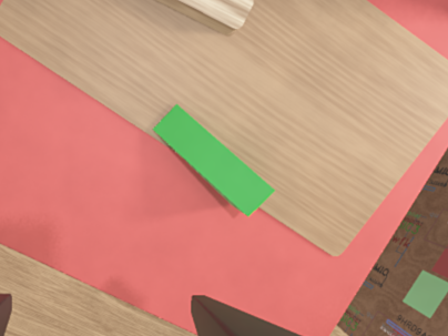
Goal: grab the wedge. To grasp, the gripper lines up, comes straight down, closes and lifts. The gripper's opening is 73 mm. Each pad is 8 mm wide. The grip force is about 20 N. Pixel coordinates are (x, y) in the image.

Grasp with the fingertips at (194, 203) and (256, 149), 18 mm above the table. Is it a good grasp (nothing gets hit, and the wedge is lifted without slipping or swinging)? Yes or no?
Yes
